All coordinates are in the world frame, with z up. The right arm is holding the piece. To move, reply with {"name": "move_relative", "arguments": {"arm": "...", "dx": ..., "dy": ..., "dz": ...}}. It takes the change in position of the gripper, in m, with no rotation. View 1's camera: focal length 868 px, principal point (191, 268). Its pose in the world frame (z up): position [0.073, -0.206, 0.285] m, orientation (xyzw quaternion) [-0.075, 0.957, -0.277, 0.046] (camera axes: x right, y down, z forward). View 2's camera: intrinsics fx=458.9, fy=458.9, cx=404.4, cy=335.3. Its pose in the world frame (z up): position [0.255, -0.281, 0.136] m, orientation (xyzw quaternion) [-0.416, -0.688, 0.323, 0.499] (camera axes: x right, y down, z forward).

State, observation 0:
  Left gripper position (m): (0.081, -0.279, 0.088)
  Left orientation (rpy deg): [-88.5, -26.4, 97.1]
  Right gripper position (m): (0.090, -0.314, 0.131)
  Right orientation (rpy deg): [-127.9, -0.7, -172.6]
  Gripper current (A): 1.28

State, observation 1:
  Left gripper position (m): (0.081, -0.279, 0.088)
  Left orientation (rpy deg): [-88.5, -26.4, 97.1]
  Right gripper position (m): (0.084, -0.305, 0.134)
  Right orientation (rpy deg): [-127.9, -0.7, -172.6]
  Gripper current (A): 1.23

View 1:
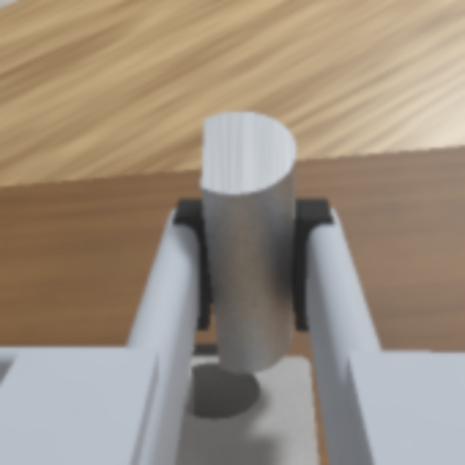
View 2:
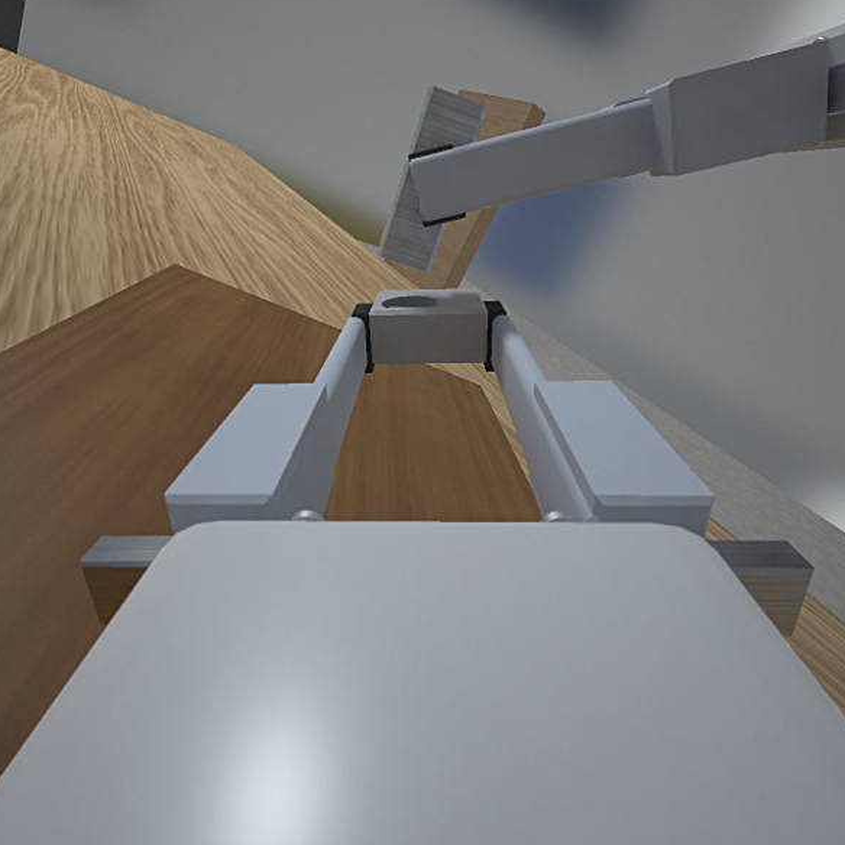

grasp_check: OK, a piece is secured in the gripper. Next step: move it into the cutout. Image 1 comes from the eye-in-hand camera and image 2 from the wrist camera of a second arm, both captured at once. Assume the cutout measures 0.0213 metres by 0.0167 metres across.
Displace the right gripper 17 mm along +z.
{"name": "move_relative", "arguments": {"arm": "right", "dx": 0.000, "dy": 0.000, "dz": 0.017}}

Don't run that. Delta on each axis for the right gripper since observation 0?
(-0.006, 0.009, 0.003)

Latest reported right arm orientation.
[-127.9, -0.7, -172.6]
